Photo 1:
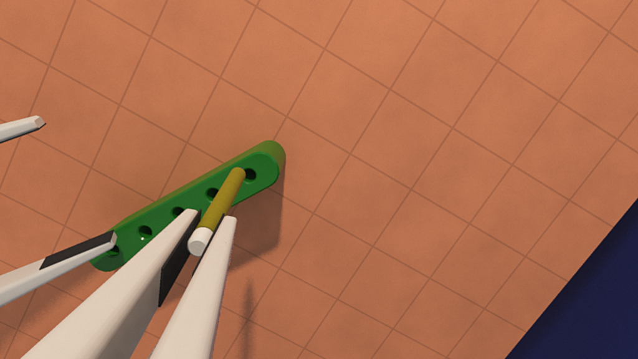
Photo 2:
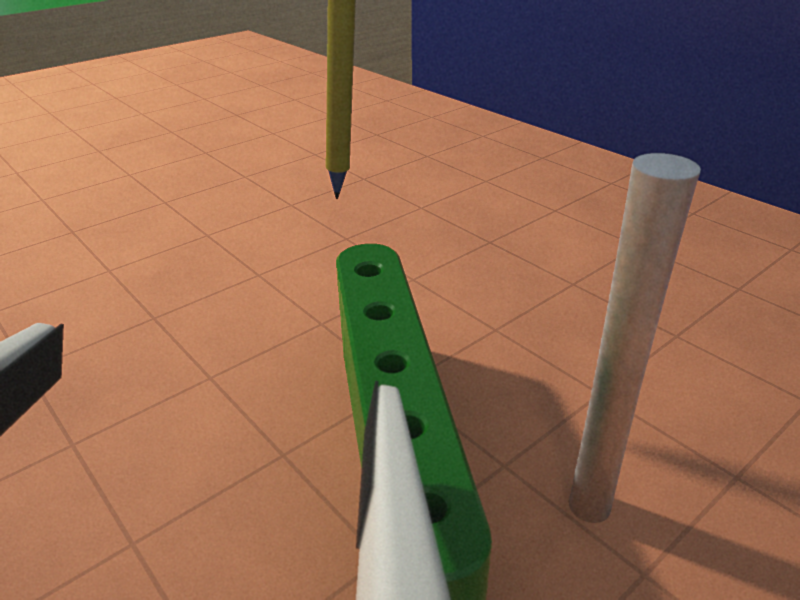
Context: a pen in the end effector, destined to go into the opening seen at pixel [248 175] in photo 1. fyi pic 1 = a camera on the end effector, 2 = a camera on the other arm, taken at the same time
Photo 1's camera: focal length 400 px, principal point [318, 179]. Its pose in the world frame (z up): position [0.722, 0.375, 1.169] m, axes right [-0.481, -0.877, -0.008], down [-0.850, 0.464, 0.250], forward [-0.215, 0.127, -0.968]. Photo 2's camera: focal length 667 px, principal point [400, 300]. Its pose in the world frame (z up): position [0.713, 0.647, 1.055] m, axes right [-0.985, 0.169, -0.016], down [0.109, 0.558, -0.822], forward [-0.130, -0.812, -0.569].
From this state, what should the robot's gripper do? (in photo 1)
Swing the pen's back end 5.2° up in the image, pivoting on its leading end. Move the pen 1.1 mm left and 11.0 mm down in the image. Then push it straight in.
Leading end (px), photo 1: [241, 167]
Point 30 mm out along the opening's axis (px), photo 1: [239, 189]
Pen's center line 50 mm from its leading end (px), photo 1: [222, 203]
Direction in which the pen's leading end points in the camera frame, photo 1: [-0.01, -0.34, 0.94]
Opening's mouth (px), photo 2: [368, 268]
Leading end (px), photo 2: [336, 198]
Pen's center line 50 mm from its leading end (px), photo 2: [340, 48]
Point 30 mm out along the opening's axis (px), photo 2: [365, 192]
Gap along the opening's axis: 25.6 mm
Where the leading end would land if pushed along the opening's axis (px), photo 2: [341, 262]
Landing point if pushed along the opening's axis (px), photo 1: [249, 158]
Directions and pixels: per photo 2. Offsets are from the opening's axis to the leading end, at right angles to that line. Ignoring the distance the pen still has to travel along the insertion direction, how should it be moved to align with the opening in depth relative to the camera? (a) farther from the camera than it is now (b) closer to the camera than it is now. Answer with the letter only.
b
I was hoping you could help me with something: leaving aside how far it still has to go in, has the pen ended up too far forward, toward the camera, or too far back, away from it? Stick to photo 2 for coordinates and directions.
back
